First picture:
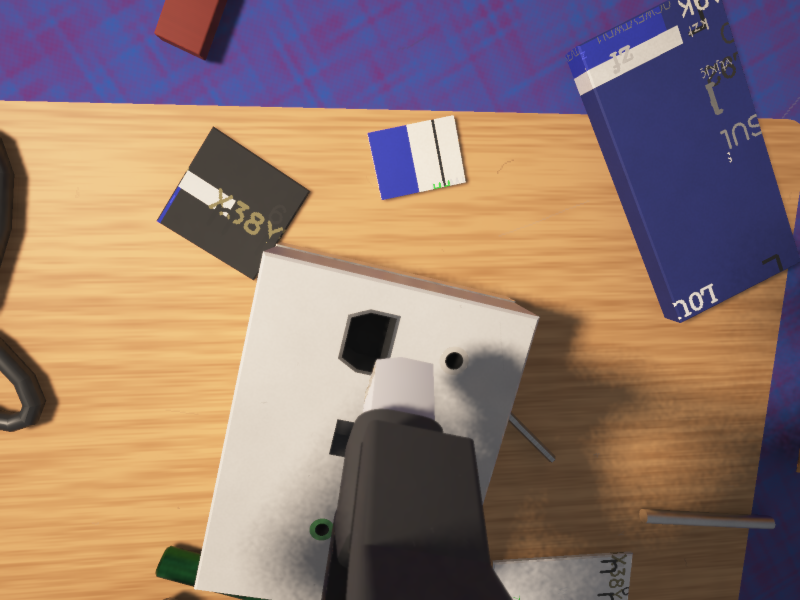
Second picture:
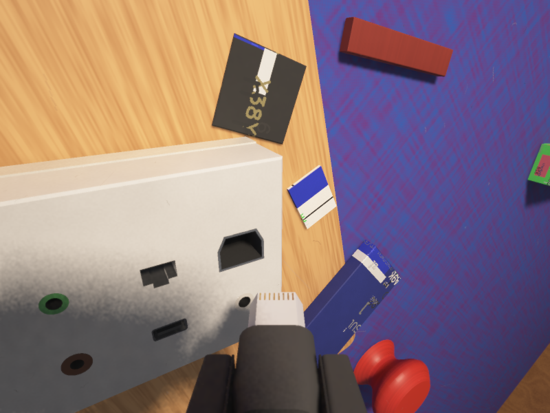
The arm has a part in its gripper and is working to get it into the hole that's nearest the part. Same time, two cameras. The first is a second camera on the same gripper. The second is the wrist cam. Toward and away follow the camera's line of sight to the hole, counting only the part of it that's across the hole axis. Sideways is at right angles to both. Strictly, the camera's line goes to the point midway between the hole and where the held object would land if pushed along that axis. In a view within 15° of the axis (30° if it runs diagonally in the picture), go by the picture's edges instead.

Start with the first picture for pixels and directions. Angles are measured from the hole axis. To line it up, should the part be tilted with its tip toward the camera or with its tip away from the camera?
Tilt it 27° with its tip away from the camera.

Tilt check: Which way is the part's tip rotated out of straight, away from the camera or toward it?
The tip is rotated 27° toward the camera.

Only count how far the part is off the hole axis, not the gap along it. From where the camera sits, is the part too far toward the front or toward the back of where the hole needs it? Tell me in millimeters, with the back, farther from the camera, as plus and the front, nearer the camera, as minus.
+2.7 mm

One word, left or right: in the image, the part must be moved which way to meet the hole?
left

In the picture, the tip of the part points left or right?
right

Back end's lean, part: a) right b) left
b

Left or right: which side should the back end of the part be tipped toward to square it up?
Right
